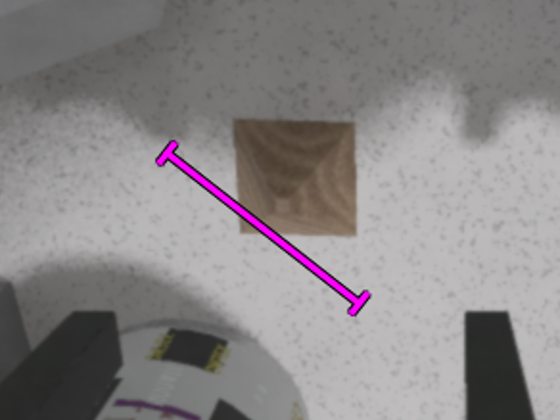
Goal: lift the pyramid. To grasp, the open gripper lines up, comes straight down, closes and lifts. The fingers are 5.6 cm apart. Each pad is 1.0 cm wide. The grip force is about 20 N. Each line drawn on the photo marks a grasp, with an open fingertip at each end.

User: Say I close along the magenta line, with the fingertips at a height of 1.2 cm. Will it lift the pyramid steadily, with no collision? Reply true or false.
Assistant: false
